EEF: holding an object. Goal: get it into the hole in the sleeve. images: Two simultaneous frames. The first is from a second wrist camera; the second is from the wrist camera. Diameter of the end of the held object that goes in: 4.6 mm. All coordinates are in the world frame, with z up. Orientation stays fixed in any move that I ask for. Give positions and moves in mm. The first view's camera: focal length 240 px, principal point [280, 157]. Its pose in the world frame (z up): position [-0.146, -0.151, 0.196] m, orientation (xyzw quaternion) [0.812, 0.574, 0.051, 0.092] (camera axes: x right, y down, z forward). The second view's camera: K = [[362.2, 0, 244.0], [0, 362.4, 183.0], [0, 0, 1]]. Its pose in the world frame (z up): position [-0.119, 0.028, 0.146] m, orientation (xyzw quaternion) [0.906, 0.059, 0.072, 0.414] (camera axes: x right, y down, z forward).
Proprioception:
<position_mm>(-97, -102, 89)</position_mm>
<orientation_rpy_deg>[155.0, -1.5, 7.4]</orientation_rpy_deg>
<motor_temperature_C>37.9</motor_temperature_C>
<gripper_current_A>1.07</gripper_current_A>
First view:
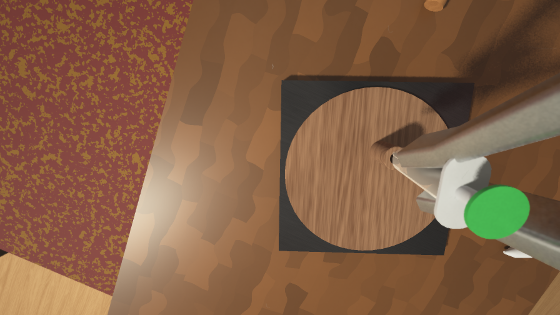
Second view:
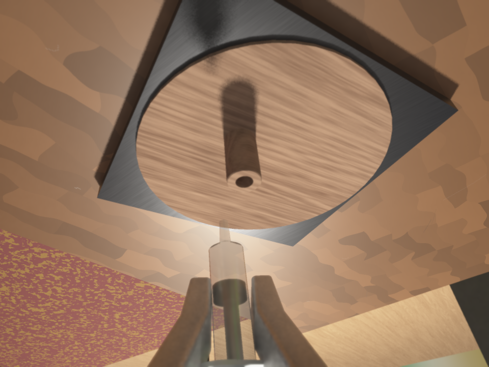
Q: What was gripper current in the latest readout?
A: 1.07 A
